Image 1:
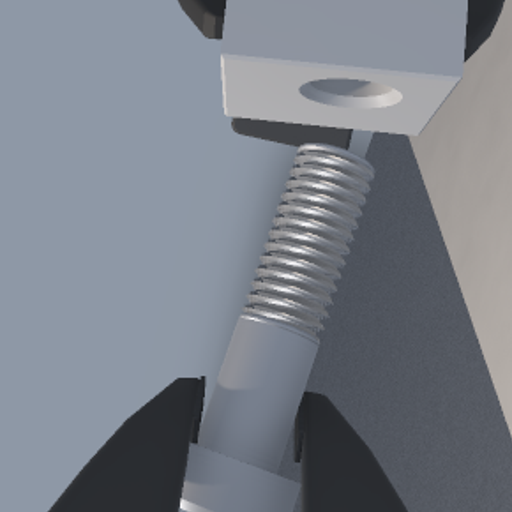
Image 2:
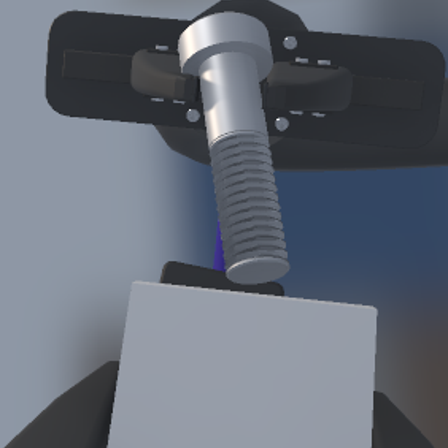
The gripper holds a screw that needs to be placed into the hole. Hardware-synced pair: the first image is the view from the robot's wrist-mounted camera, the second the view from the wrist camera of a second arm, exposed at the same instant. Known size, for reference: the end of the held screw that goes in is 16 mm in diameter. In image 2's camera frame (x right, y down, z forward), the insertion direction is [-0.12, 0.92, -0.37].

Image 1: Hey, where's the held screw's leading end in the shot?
x=337, y=158
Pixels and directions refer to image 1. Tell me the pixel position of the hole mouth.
x=350, y=94
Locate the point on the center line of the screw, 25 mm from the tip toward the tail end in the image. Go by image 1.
x=296, y=280
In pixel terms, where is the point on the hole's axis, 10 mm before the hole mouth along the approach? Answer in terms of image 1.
x=345, y=140
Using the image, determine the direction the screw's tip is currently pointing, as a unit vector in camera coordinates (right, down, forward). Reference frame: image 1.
[0.34, -0.91, 0.24]
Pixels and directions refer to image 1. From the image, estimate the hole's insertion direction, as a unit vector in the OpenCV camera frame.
[0.12, -0.98, 0.18]
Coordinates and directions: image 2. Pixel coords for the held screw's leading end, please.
x=258, y=273
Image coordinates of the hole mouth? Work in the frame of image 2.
x=264, y=330
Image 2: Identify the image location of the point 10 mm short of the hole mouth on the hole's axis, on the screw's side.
x=268, y=287
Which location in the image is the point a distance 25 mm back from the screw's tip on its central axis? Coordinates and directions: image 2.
x=244, y=181
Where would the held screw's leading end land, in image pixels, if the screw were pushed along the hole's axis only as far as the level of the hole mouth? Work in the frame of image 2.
x=251, y=341
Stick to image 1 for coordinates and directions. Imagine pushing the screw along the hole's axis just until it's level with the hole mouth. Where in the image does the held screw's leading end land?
x=344, y=75
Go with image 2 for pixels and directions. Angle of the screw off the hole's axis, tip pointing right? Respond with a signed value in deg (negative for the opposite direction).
13
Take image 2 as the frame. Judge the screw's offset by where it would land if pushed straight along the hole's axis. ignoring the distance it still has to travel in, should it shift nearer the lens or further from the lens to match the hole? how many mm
nearer the lens, 13 mm
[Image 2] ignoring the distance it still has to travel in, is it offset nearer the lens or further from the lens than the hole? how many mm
further from the lens, 13 mm
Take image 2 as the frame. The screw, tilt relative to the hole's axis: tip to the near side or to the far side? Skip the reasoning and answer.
near side
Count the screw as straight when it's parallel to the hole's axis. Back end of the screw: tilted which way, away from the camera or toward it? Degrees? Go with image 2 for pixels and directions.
Away from the camera, 4°
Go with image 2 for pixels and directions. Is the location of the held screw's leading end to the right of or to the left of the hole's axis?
left
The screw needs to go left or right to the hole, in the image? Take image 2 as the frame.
Right
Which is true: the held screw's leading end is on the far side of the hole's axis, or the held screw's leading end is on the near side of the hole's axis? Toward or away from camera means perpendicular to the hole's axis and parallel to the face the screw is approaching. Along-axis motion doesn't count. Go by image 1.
near side
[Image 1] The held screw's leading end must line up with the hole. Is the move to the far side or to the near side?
far side
